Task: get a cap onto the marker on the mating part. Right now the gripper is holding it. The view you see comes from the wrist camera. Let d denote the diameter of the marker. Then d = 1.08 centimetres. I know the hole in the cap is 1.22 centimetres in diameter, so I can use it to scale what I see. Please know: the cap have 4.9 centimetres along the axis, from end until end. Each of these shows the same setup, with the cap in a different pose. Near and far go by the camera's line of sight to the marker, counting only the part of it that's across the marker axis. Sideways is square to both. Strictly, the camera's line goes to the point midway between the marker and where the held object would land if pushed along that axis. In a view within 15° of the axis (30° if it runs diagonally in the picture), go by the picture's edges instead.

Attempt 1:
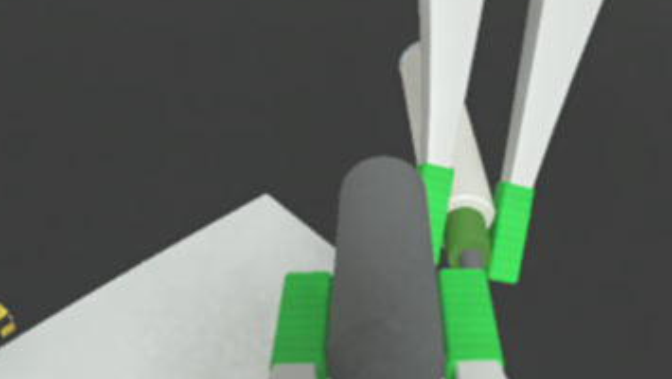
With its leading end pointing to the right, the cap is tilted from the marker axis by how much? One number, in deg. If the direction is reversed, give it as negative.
+2

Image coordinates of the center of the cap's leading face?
(383,195)

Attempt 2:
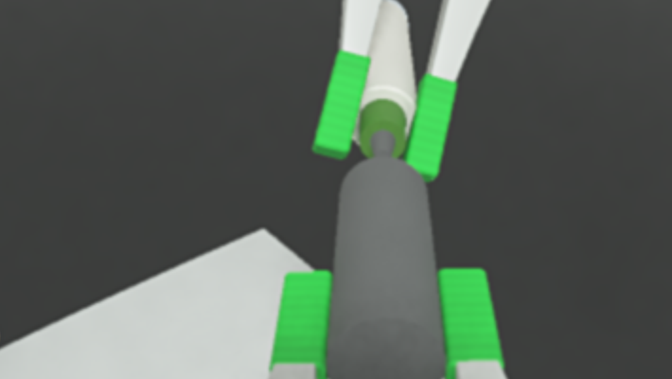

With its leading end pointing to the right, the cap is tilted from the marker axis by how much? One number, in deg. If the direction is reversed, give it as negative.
0

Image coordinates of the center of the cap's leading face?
(383,195)

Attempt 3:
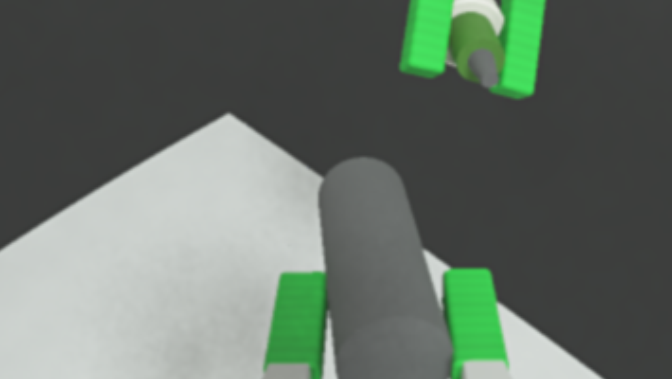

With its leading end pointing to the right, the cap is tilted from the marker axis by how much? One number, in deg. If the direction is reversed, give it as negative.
-3

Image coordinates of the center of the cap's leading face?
(361,196)

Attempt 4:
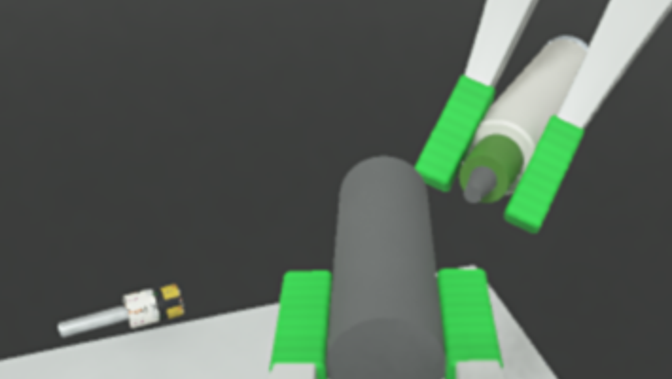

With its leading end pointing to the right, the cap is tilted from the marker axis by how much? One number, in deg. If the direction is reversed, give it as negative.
-22

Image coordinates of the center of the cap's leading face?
(383,195)

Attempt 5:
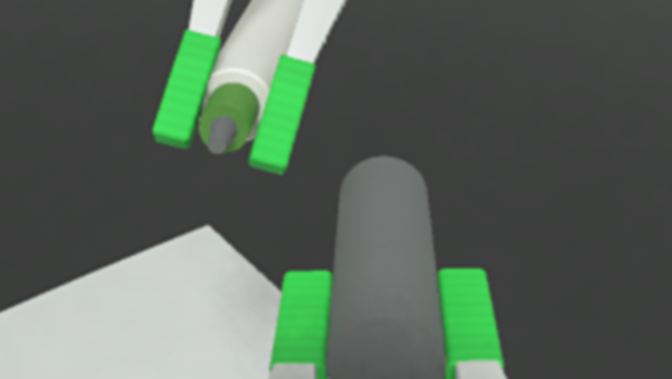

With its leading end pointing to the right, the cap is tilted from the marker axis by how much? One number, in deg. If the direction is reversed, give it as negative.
0

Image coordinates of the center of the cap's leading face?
(383,195)

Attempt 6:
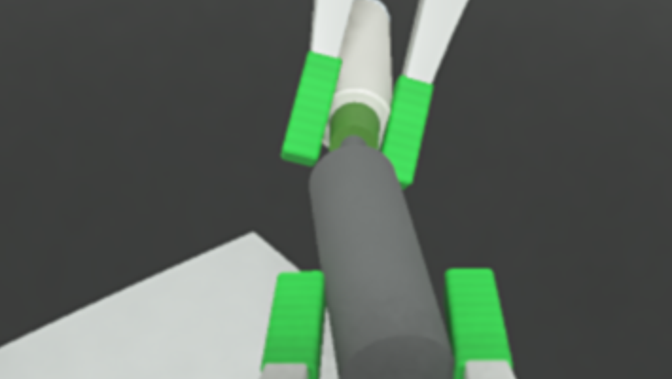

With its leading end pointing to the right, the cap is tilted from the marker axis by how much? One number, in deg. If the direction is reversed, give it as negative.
-9

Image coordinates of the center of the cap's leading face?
(353,182)

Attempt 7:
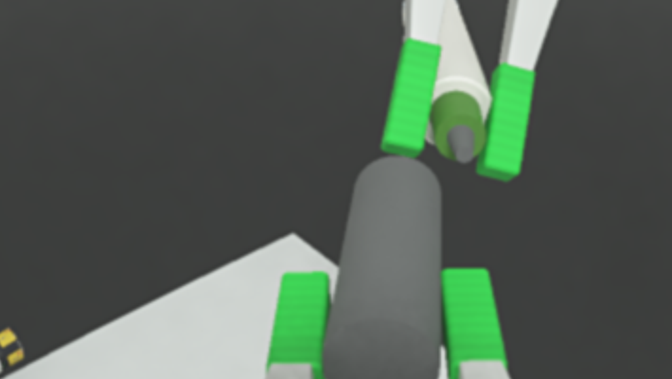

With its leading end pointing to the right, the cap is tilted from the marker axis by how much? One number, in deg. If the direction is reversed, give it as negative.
+4

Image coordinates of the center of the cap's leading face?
(397,194)

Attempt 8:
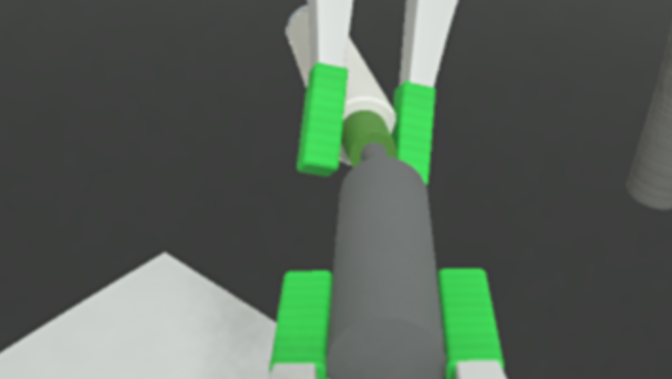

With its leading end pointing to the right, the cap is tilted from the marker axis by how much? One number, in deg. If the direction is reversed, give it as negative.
+10

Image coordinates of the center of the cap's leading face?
(383,195)
